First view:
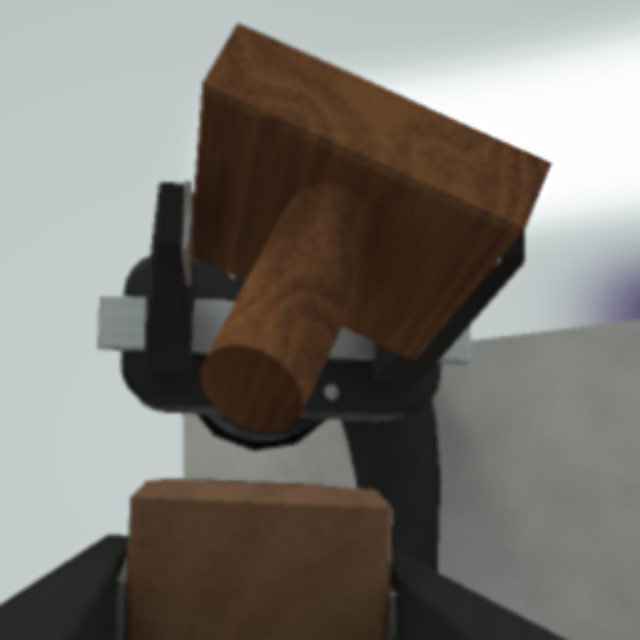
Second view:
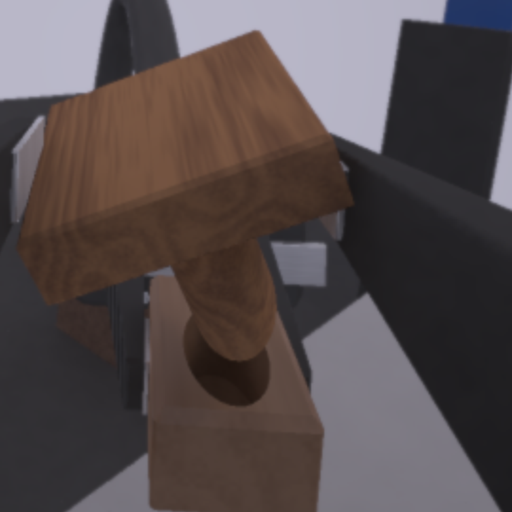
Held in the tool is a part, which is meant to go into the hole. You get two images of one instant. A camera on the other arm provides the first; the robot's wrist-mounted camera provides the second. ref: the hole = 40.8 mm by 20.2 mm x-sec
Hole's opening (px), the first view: [247, 482]
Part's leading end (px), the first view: [250, 393]
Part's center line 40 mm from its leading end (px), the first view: [337, 219]
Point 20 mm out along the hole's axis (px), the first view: [251, 371]
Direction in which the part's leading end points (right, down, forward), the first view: [-0.44, 0.86, -0.25]
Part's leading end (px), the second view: [231, 290]
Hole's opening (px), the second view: [225, 349]
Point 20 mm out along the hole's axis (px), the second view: [230, 270]
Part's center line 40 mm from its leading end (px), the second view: [171, 150]
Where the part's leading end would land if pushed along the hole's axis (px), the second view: [226, 355]
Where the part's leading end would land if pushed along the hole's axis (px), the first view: [246, 482]
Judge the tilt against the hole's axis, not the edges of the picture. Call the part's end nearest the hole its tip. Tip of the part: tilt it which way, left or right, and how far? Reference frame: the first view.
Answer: 23° to the right
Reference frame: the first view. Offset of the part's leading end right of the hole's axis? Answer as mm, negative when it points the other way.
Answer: 0
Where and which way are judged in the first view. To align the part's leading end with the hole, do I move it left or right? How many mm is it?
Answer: 0 mm
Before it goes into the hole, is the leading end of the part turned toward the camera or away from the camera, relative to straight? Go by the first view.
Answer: toward
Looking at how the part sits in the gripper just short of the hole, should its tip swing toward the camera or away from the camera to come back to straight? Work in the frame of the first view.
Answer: Its tip should swing 16° away from the camera.
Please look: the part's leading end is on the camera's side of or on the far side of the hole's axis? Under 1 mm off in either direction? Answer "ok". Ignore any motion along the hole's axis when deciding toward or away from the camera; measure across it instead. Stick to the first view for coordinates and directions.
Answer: Far side
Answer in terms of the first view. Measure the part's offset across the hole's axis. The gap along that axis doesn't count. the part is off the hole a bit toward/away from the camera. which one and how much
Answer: away, 2 mm
